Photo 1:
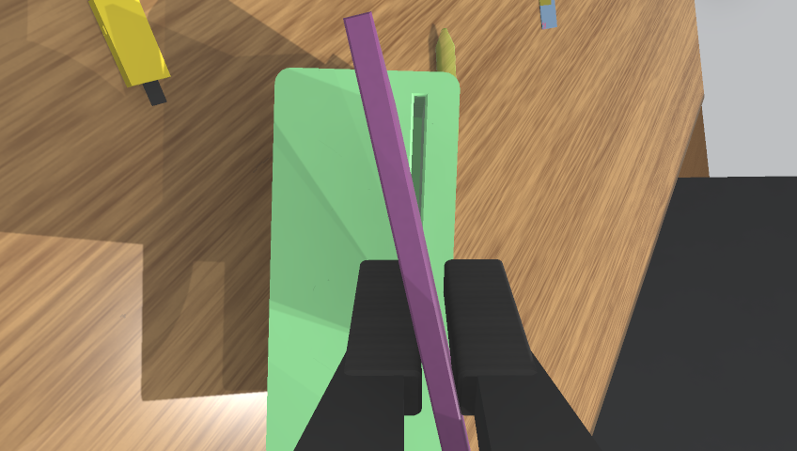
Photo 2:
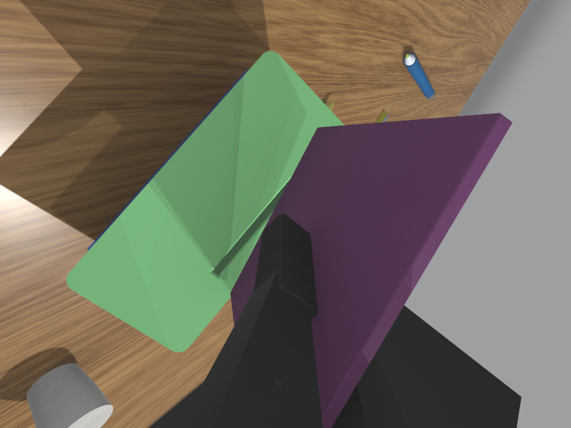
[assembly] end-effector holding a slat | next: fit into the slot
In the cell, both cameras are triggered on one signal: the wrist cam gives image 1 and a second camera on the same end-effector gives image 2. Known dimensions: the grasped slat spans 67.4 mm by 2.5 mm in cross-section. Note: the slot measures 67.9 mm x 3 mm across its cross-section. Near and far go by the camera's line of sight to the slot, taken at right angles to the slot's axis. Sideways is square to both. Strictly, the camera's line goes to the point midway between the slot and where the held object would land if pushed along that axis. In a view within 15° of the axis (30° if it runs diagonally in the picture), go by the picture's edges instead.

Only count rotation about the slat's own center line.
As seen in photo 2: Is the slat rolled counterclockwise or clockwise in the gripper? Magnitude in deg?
12° counterclockwise
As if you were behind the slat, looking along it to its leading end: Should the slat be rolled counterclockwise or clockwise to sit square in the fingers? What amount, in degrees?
12° clockwise
